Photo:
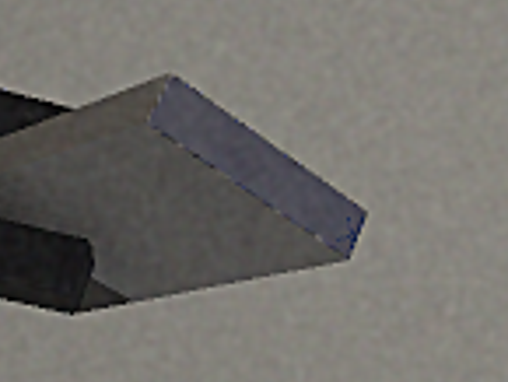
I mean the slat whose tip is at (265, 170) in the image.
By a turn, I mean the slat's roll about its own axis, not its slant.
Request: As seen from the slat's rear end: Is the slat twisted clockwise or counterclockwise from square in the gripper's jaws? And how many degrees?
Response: 9 deg counterclockwise
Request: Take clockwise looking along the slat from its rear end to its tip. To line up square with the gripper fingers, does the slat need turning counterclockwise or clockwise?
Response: clockwise
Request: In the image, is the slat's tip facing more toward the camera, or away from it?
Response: toward
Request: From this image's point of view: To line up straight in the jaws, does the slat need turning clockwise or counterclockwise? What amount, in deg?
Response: 9 deg counterclockwise
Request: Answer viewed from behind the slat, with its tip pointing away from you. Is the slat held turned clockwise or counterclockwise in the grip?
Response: counterclockwise
